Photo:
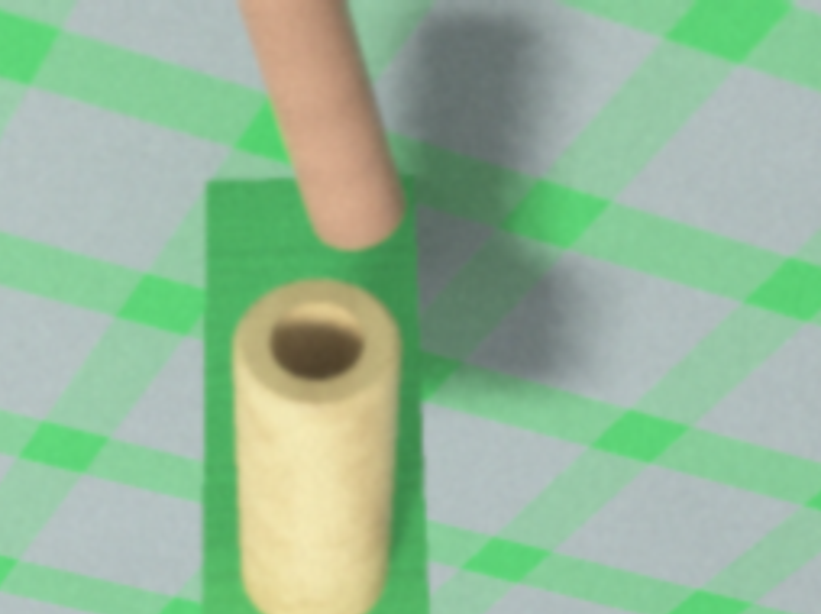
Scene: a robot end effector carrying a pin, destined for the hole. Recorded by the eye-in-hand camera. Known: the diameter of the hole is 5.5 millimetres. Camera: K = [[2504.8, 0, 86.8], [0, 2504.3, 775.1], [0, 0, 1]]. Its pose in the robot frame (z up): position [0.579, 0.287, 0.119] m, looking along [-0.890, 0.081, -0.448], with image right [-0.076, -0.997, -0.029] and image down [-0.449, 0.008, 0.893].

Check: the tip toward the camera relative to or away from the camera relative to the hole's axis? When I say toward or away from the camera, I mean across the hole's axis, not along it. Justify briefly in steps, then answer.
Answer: Tip at (360, 217), hole at (317, 342)
Gap along the axis ≈ 11.7 mm
Pushed straight in, it lands at (356, 351)
Its miss has a component of 9.2 px toward the camera
Scale that way ≈ 14.38 px/mm
Offset = 9.2 / 14.38 = 0.6 mm
So: Toward
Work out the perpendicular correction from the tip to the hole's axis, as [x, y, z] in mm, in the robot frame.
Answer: [0.0, 2.2, -0.7]
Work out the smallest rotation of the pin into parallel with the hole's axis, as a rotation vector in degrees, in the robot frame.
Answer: [0, 0, -13]
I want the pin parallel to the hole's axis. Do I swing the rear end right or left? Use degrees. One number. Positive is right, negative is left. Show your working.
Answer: Tip at (360, 217)
10 mm back along its center line: (320, 90)
If it were straight, that would be at (365, 85)
The difference has a component of 44.6 px left
At about 20.47 px/mm, that's 44.6 / 20.47 = 2.2 mm
Its rear end leans asin(2.2 / 10) = 13° that way, so its tip points right
So: +13
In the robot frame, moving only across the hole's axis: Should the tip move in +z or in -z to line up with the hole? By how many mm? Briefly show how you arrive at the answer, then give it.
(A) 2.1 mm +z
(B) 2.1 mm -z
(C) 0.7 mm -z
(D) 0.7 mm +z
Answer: Move right ≈ -2.2 mm, along [0.00, -1.00, 0.03]
Move away from the camera ≈ 0.6 mm, along [0.00, -0.03, -1.00]
z: -2.2 × 0.03 + 0.6 × -1.0 = -0.7 mm
So: C
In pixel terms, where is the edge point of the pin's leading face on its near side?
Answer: (360, 245)
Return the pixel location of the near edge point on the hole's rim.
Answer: (316, 381)
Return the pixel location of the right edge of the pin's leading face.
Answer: (395, 213)
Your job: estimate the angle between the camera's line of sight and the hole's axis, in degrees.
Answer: 36°
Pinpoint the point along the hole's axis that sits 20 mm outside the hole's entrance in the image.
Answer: (319, 100)
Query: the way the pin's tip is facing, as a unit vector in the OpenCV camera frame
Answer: [0.29, 0.44, 0.85]
